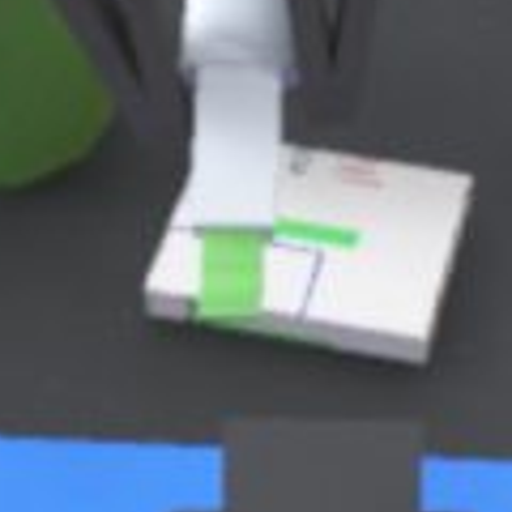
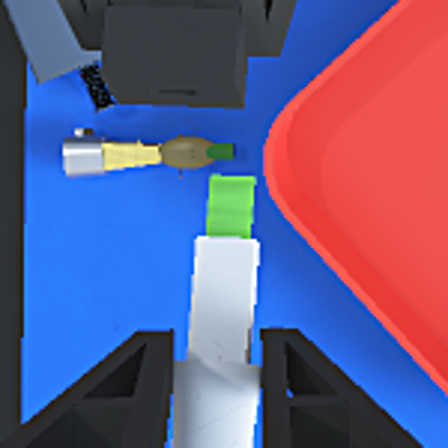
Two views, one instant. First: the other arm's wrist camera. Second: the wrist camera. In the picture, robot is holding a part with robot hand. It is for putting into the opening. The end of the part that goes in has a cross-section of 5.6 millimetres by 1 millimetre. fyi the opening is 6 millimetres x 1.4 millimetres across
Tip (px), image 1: (230, 318)
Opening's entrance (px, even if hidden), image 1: (325, 440)
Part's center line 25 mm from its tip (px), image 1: (240, 57)
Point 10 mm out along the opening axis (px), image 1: (328, 331)
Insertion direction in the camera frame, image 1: [-0.02, 0.96, -0.26]
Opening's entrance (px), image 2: (173, 92)
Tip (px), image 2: (233, 176)
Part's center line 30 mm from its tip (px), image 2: (213, 418)
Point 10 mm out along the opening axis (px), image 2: (167, 170)
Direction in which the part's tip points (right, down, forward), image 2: [0.08, -0.99, 0.13]
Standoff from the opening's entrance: 10.7 mm
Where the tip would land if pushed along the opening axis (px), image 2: (239, 92)
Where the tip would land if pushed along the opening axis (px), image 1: (226, 435)
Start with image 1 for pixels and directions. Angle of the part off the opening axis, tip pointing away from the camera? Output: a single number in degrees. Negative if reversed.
0.0
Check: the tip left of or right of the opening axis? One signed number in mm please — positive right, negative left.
-8.6
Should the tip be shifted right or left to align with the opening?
Right
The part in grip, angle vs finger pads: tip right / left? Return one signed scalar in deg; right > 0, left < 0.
-5.1
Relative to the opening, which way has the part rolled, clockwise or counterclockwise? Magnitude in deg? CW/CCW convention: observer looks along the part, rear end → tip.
Hard to tell from this view: probably between 12.0° clockwise and 19.0° counterclockwise. A closer look or another angle would help.
